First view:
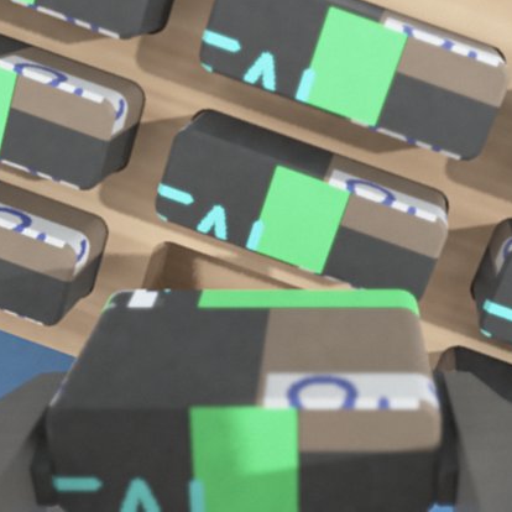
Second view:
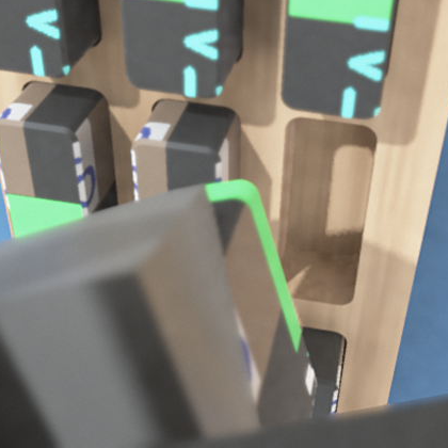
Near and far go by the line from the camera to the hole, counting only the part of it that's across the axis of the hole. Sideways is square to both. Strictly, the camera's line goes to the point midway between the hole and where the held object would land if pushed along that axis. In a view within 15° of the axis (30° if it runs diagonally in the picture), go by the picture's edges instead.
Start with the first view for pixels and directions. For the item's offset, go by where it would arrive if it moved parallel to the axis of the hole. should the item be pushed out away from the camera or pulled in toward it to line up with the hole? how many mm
pushed out away from the camera, 8.2 mm
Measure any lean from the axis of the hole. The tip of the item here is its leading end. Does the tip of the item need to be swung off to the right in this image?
Yes.
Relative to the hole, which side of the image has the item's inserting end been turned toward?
Left
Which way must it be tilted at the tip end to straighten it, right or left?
right
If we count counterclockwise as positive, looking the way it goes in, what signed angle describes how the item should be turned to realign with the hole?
-19°
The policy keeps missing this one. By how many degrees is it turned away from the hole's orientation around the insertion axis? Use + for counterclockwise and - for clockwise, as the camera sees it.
19°
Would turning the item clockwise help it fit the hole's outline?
Yes.
